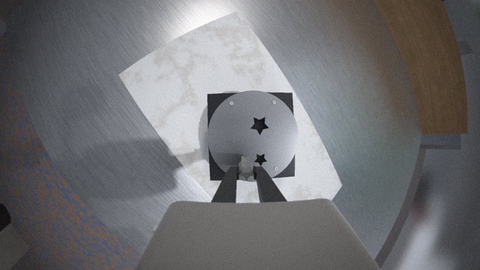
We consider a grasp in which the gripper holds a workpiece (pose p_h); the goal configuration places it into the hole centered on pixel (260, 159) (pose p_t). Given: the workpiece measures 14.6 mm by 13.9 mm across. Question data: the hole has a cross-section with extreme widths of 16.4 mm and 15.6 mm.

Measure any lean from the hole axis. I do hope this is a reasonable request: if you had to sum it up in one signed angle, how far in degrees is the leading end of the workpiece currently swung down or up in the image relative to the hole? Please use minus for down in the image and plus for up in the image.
+5°
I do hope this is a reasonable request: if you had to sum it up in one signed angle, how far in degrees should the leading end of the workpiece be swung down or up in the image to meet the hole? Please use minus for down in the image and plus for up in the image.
-5°
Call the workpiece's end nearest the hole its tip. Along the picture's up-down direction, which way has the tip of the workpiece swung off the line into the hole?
Upward
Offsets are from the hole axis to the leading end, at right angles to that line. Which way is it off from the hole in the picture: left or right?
Left
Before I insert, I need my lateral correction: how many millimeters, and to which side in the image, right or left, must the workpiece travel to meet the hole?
18.9 mm, right
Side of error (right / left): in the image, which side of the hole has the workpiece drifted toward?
Left
